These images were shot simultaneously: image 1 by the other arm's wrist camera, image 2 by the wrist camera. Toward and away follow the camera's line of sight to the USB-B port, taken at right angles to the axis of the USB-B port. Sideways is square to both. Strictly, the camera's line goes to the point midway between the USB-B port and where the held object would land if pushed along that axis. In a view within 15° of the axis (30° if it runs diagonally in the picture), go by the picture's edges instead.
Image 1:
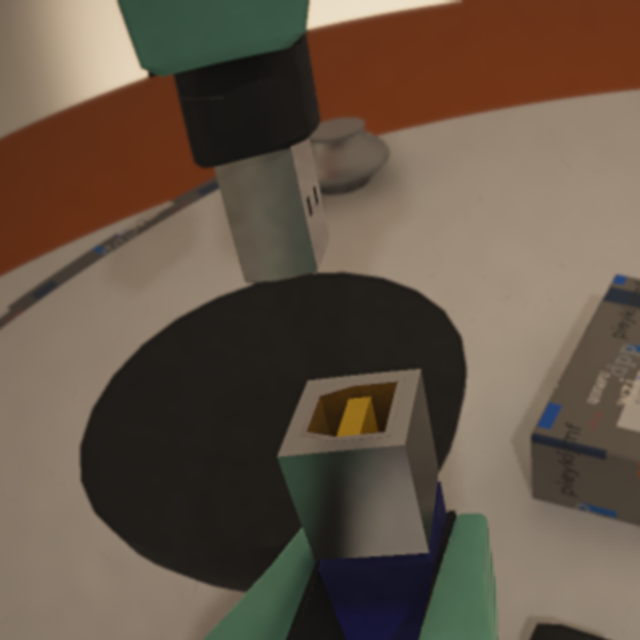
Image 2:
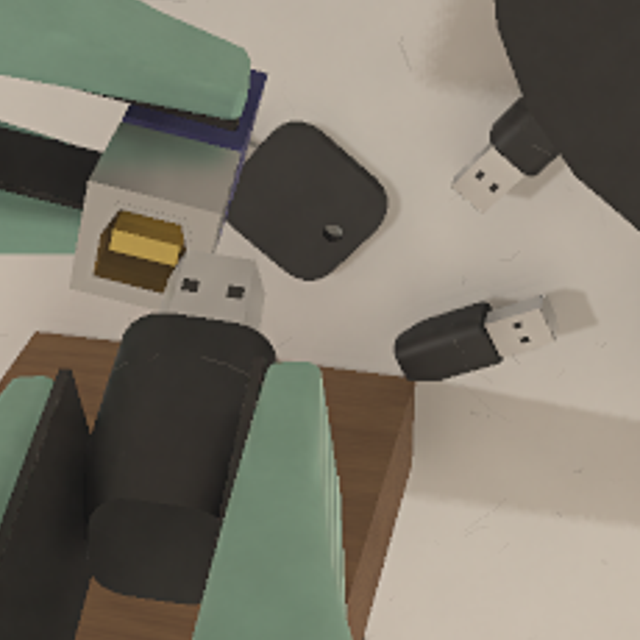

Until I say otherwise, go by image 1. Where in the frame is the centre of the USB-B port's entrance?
(352, 409)

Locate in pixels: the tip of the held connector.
(288, 264)

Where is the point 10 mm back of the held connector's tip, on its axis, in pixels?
(264, 165)

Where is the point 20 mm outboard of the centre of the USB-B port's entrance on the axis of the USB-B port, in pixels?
(307, 205)

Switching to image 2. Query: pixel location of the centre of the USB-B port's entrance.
(142, 252)

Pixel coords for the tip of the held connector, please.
(216, 292)

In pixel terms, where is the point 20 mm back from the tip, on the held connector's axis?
(182, 438)

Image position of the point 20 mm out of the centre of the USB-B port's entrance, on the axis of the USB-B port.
(94, 378)

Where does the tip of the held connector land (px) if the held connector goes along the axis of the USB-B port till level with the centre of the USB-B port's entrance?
(236, 221)

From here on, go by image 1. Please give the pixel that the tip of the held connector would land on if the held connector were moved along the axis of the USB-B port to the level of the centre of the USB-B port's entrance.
(314, 372)

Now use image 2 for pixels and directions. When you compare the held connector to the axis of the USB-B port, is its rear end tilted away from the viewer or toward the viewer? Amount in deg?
2 degrees toward

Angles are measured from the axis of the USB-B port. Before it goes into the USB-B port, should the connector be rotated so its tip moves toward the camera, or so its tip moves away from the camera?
It should be rotated so its tip moves toward the camera.

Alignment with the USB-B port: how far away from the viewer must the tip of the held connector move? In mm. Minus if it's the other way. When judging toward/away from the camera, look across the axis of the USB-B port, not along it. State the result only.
6

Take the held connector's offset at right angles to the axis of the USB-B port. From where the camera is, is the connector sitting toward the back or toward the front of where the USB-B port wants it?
front

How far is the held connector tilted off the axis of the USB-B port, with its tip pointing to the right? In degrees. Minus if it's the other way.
-1

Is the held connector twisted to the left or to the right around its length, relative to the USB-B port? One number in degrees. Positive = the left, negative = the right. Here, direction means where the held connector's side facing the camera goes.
6

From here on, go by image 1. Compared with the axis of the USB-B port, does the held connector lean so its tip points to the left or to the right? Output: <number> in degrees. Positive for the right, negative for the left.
1
